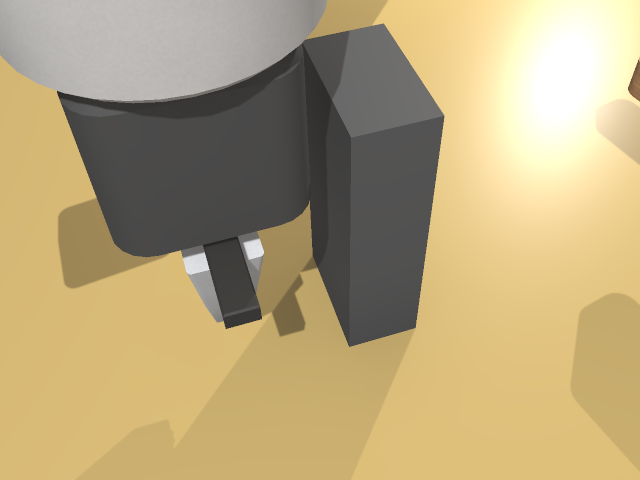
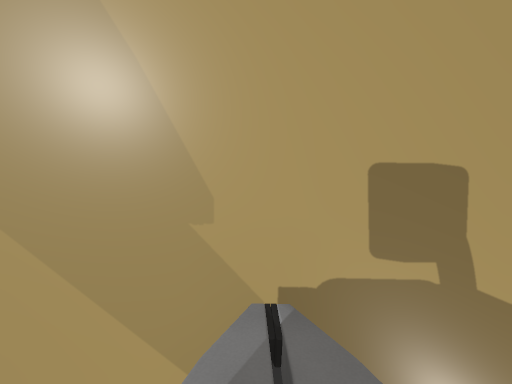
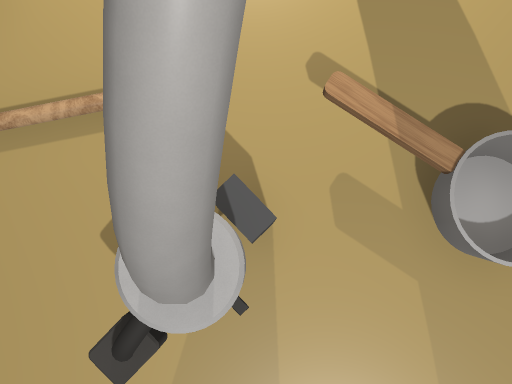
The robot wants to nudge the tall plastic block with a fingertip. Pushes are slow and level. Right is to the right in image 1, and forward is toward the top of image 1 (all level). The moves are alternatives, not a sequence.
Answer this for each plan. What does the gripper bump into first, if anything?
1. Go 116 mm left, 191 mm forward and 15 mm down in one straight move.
The wooden rod
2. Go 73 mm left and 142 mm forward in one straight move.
Nothing
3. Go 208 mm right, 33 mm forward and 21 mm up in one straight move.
The tall plastic block
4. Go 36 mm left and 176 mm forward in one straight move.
Nothing
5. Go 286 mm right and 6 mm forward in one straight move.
The tall plastic block
